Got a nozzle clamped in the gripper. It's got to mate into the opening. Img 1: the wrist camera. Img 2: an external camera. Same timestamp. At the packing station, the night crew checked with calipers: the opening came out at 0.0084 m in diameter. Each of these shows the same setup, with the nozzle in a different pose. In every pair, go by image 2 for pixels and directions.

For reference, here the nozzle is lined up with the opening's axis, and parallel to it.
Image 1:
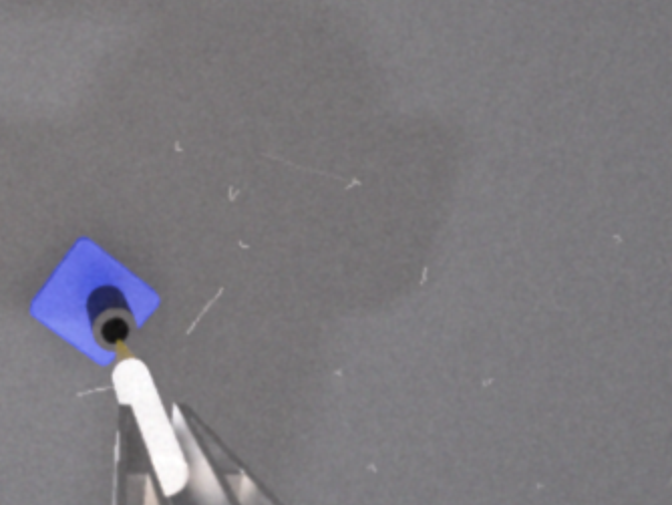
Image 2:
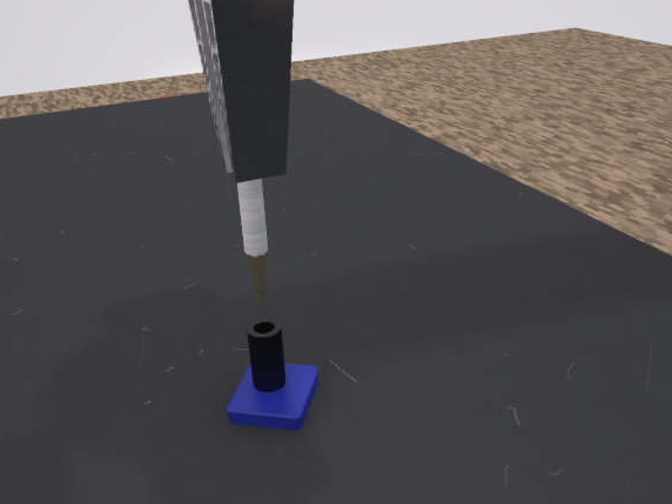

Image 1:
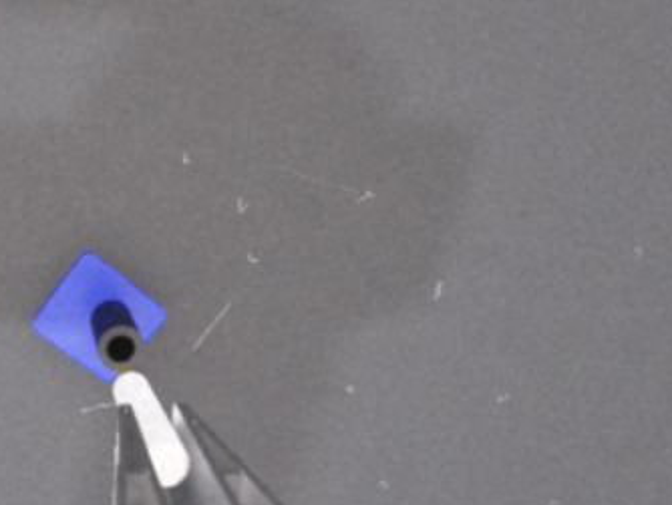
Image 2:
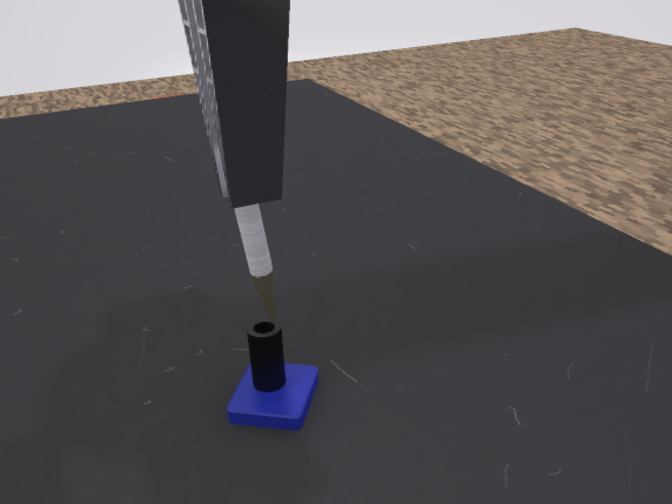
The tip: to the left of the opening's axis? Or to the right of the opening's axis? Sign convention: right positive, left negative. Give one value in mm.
+4
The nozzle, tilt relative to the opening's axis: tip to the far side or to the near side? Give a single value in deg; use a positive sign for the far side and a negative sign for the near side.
+2.6
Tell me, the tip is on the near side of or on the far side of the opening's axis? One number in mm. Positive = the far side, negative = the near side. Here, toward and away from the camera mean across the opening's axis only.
+1
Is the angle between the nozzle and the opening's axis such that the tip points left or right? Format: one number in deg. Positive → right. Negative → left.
+6.6
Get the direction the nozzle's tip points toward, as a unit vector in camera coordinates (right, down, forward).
[0.13, 0.83, 0.54]

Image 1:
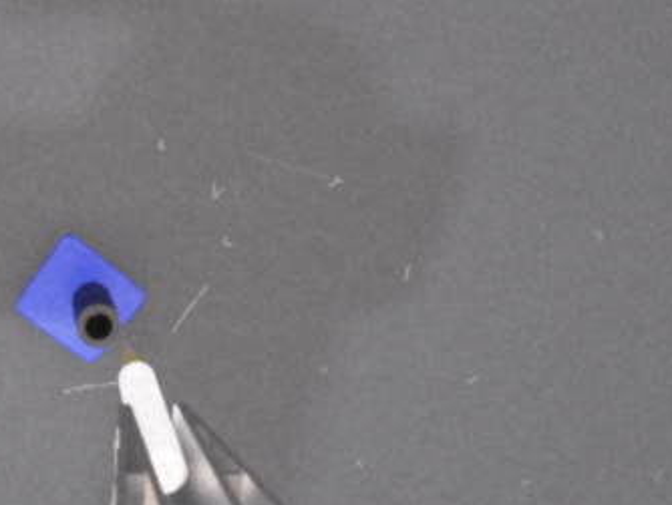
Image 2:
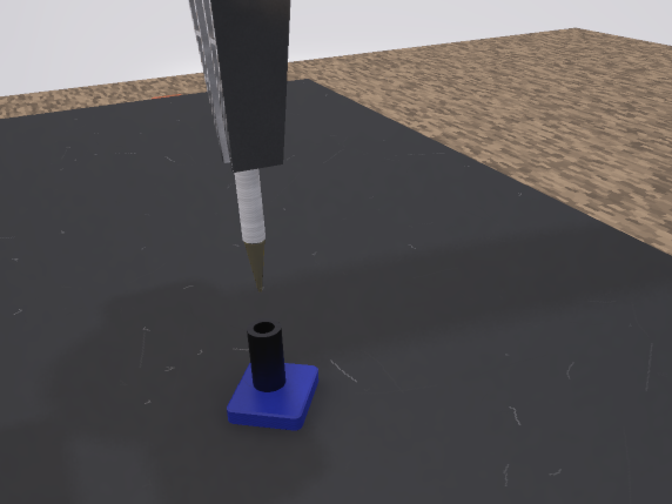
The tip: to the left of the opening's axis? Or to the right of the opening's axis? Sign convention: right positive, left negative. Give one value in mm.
0
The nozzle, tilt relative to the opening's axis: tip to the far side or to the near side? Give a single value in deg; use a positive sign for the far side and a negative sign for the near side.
+2.6
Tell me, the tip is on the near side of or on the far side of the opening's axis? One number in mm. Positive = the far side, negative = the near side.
+7
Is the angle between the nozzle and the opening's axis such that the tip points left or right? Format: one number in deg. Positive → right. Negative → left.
+0.6
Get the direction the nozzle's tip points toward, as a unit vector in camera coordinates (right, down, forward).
[0.02, 0.85, 0.53]
